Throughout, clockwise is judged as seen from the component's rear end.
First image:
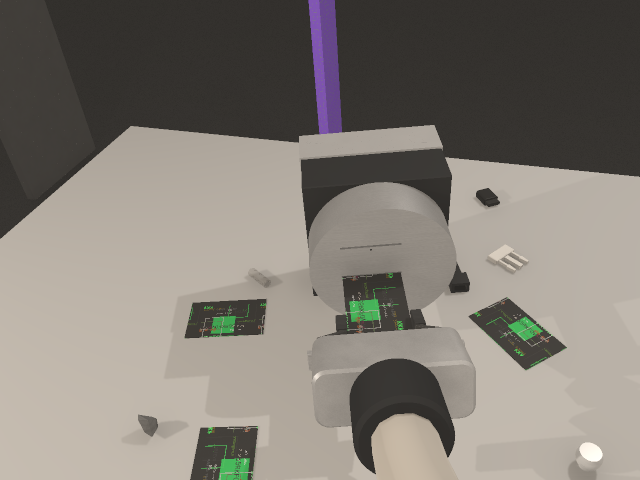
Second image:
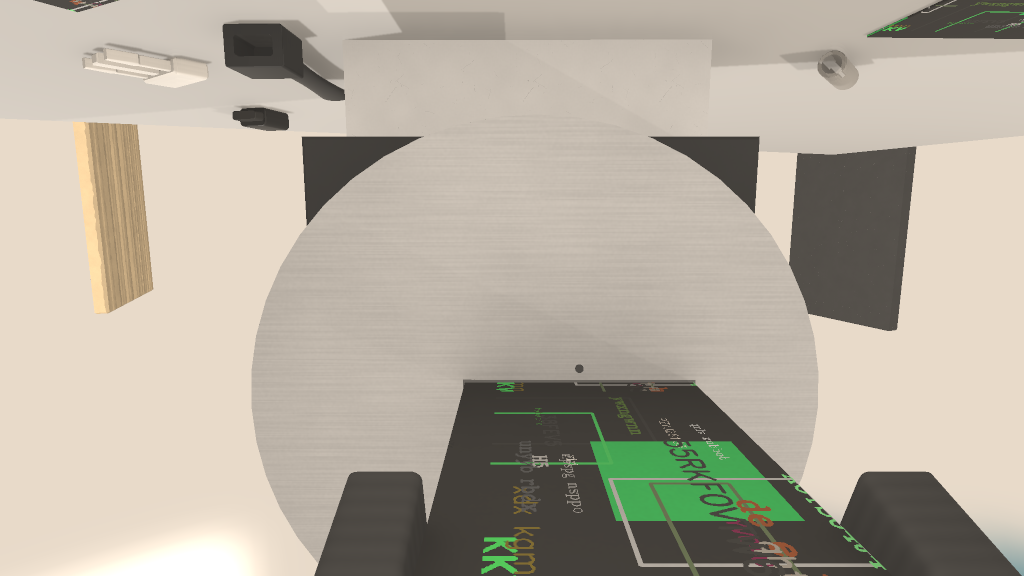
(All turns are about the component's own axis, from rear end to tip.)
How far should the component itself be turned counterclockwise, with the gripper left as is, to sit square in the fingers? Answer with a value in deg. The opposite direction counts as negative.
0
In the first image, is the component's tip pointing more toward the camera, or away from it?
away
